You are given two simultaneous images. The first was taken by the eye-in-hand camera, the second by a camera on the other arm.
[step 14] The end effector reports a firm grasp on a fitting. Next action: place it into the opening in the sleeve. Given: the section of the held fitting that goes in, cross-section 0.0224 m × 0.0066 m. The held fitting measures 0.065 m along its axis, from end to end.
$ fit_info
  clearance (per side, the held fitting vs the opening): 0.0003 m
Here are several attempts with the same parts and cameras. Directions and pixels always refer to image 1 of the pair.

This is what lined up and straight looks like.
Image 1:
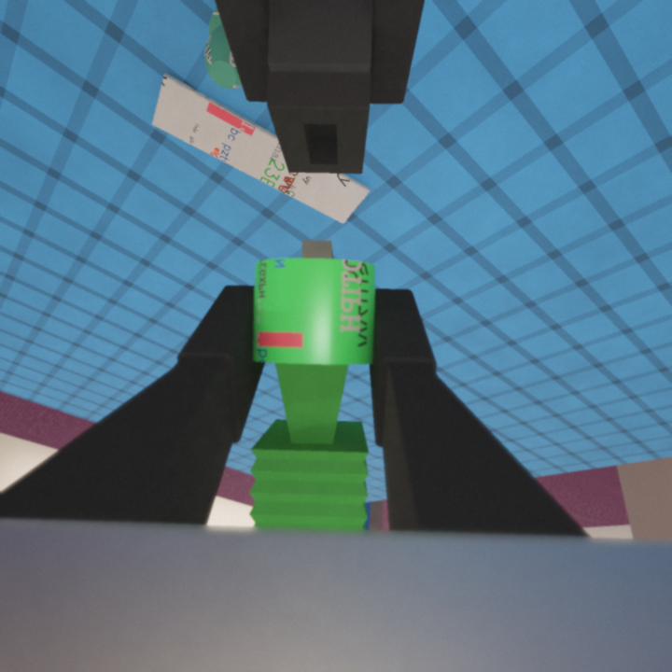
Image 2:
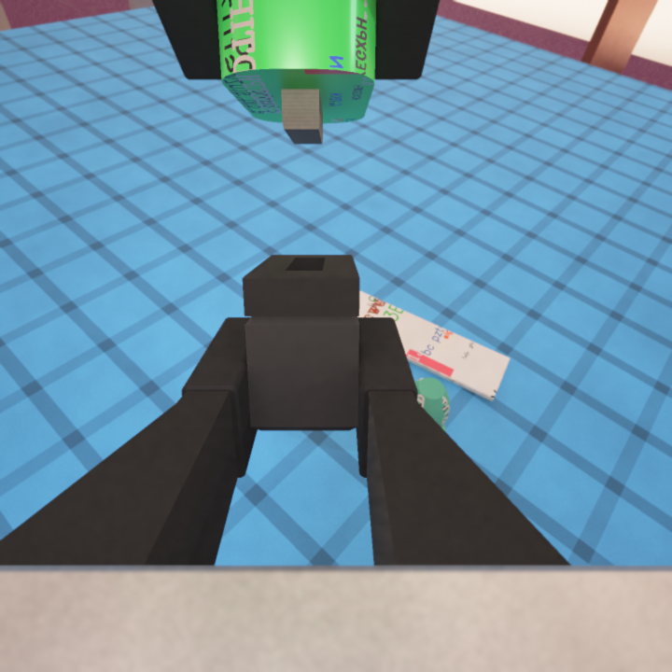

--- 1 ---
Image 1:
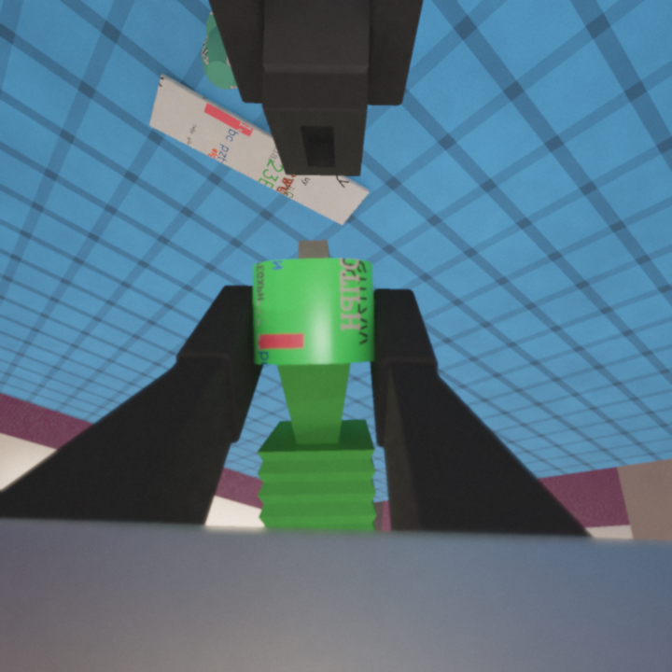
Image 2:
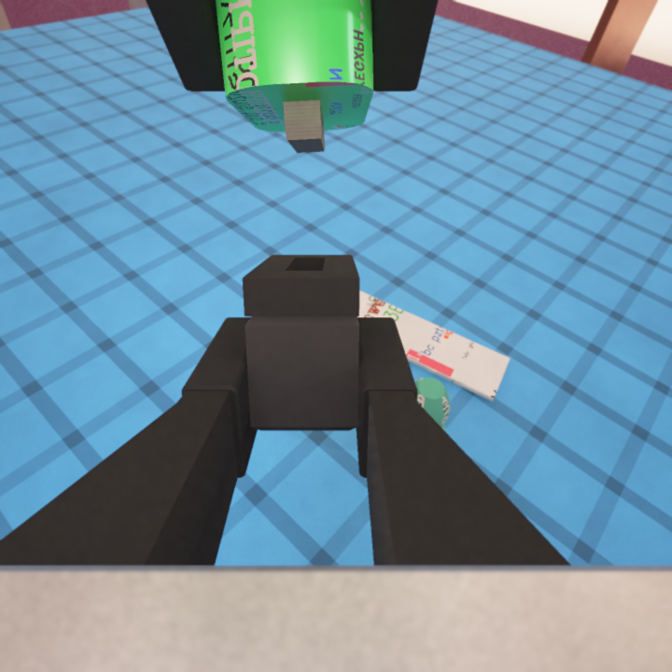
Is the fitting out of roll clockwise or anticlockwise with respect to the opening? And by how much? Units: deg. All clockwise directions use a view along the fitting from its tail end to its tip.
0°
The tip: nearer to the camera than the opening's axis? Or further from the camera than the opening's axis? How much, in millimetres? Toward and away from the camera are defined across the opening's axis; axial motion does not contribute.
2.1 mm further
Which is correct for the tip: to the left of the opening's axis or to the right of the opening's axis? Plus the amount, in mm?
0.3 mm left
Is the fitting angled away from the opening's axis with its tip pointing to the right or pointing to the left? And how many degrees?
3° left
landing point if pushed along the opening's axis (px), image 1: (318, 152)
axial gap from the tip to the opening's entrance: 23.9 mm

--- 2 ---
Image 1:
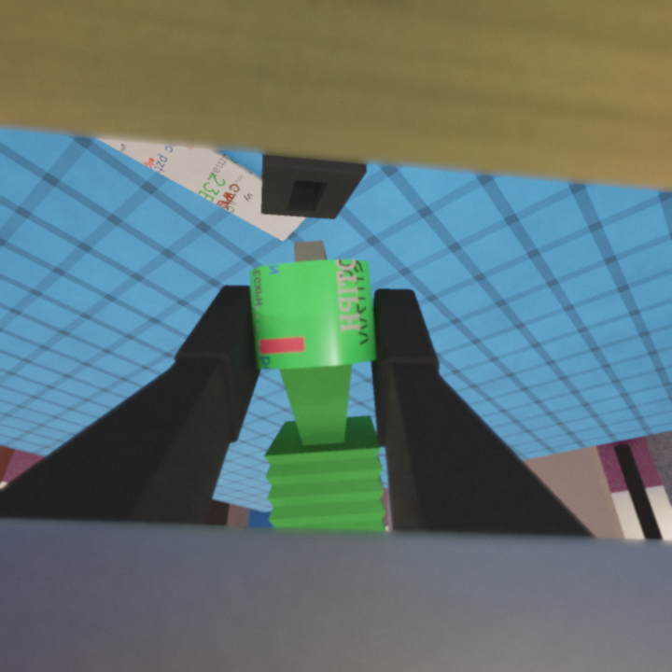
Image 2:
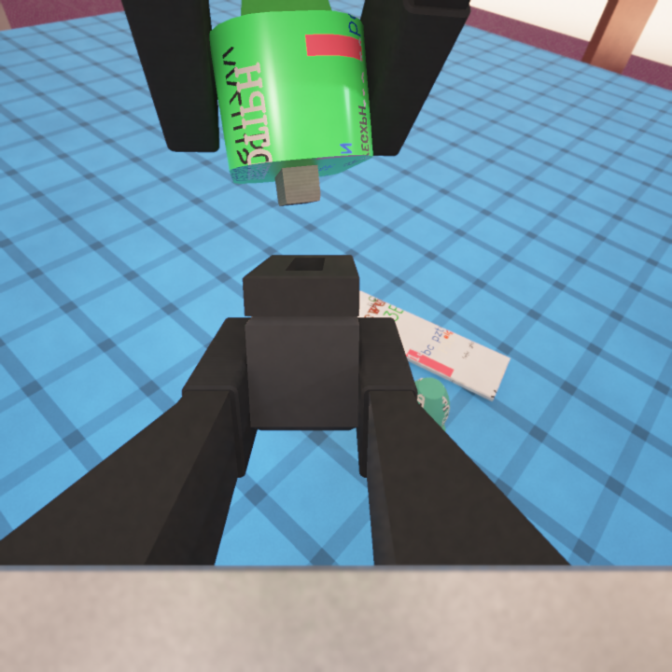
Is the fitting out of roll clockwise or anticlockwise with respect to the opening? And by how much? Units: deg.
11° anticlockwise
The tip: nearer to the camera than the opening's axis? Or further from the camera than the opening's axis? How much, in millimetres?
0.7 mm further
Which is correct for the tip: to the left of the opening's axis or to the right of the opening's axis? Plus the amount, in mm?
1.8 mm right
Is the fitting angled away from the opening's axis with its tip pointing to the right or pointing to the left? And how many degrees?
6° left
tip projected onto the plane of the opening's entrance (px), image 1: (313, 198)
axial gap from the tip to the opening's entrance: 12.4 mm

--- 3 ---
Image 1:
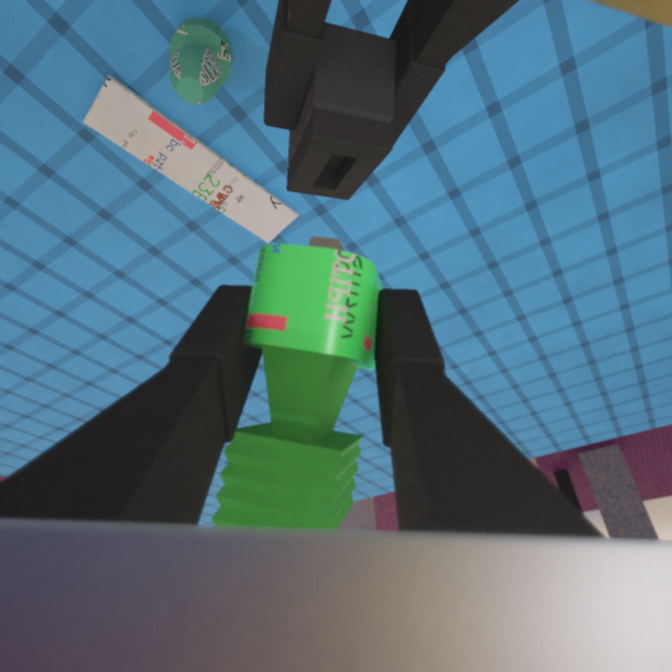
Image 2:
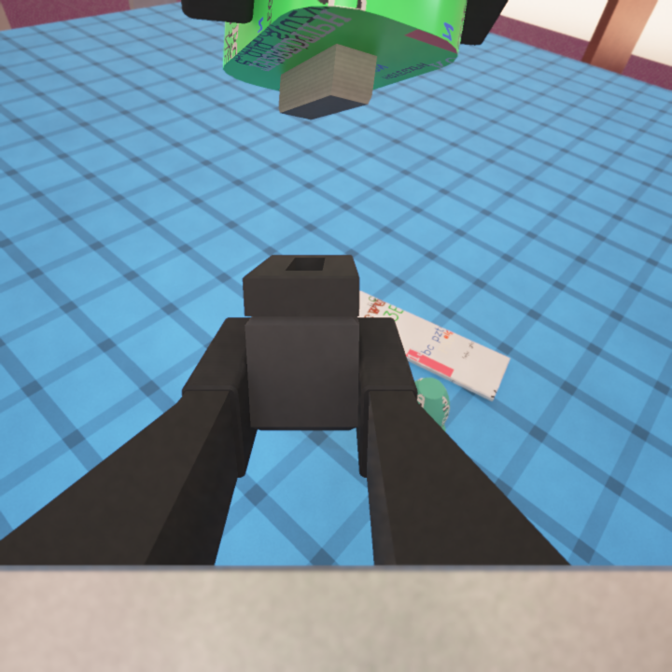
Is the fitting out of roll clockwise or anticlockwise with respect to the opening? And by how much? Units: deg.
27° anticlockwise
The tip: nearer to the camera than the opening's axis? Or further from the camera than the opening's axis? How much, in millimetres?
17.0 mm nearer
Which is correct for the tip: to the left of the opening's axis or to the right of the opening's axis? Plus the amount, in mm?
0.9 mm right
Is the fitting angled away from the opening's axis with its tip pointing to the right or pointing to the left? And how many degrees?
7° right
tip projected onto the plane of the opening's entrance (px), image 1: (338, 144)
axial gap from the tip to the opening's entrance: 27.5 mm
